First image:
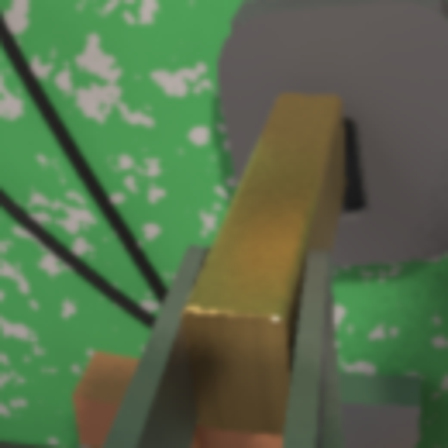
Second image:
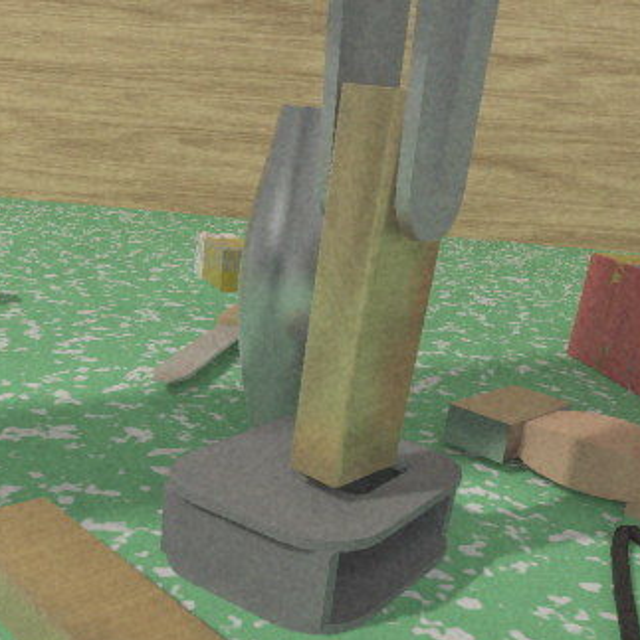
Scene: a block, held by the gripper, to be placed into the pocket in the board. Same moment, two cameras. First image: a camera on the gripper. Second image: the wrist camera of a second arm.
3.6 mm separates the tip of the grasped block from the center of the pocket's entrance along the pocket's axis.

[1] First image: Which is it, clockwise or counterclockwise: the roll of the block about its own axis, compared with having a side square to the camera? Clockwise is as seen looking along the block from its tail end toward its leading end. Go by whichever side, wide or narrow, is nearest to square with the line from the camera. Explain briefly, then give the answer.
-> Across its leading end, its midline runs from (278, 141) to (344, 144)
Square to the camera, that would run from (279, 133) to (343, 152)
So it's rolled about 17° counterclockwise
Answer: Counterclockwise
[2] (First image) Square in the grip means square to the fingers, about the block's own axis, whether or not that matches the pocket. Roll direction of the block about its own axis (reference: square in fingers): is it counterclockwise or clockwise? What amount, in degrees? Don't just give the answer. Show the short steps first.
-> Across its leading end, its midline runs from (278, 141) to (344, 144)
Square in the fingers, that would run from (278, 141) to (344, 144)
So it's rolled about 0°
Answer: 0°
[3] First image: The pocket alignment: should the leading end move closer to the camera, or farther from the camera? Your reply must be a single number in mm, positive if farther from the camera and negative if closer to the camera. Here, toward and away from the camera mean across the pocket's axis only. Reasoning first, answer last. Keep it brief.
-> The first image: leading end at (311, 143), pocket at (324, 171)
The second image: leading end at (343, 464), pocket at (358, 469)
Let g be the gap along the axis, d the offset away from the first image's camera, and s the offset to the right in the first image
s ≈ -3.3 mm
In the first image it looks -4.7 mm out along the axis: 0.48 g + 0.87 d + 0.02 s = -4.7
In the second image it looks 0.4 mm out along the axis: 0.92 g + 0.27 d + 0.27 s = 0.4
Solving: g = 3.5 mm, d = -7.3 mm
Answer: 7.3
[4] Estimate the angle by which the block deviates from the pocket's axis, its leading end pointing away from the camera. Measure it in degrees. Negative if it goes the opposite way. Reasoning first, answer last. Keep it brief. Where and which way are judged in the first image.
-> If it were straight, the block would be seen about 27° from end-on
It's seen about 28° from end-on
Its tail end leans 28 - 27 = 1° farther from the camera, so its leading end points closer to the camera
Answer: -1
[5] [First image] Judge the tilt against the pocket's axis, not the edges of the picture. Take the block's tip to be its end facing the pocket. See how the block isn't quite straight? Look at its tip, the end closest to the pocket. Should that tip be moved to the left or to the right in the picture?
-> Left
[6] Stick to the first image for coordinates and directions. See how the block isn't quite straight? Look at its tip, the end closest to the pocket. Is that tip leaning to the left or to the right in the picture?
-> Right
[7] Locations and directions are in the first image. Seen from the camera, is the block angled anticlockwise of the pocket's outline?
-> No
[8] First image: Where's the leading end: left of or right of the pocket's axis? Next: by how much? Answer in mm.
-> Left, 3.3 mm
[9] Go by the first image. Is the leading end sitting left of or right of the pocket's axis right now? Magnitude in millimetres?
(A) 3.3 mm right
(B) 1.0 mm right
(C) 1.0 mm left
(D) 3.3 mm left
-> D
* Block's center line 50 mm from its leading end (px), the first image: (259, 312)
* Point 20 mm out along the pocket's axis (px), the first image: (314, 228)
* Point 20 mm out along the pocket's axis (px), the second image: (372, 370)
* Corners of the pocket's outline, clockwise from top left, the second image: (302, 473), (357, 446), (410, 464), (358, 494)
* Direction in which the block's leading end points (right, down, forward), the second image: [-0.10, 0.89, 0.45]
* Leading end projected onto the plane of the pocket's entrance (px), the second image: (340, 481)
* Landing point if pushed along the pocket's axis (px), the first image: (313, 134)
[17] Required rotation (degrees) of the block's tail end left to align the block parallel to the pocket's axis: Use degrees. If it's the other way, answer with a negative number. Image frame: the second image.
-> 2
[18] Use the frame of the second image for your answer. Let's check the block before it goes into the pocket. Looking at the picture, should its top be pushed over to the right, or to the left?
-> Left
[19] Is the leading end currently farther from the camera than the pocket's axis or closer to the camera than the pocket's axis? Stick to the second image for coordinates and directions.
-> Closer
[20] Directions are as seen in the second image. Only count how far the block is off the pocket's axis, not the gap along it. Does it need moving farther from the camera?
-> Yes.
